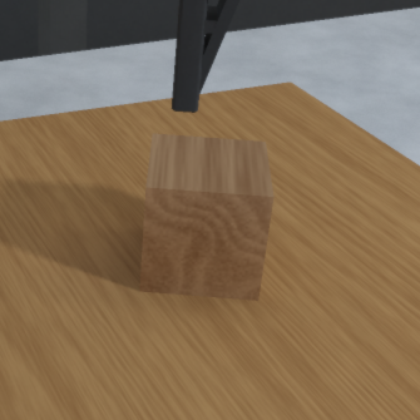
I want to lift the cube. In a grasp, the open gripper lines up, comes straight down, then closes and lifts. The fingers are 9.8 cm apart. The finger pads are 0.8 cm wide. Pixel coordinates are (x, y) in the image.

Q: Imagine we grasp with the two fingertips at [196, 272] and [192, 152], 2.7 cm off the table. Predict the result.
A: It's held firmly, and lifts cleanly.
